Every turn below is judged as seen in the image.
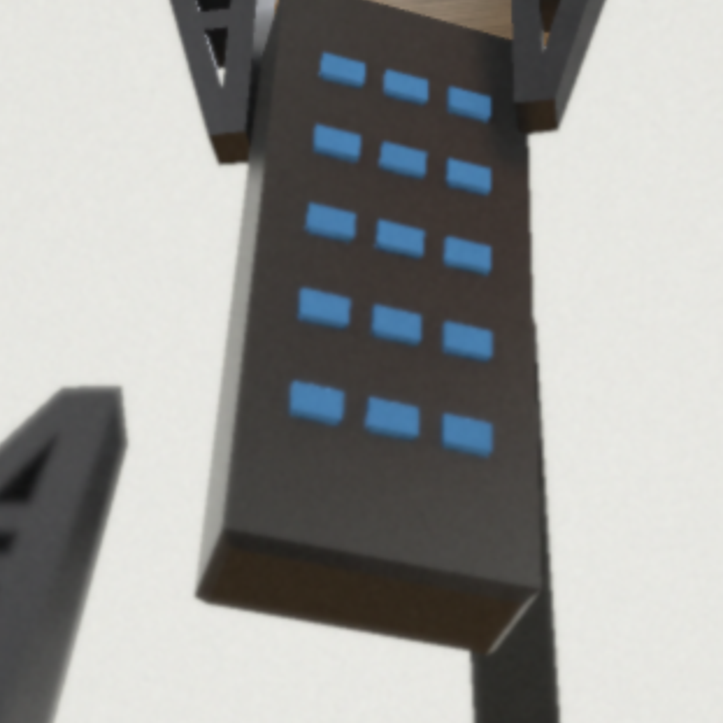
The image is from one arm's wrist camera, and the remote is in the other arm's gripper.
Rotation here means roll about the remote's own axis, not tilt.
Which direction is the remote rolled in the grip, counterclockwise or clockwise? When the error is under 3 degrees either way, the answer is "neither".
clockwise
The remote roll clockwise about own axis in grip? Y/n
yes
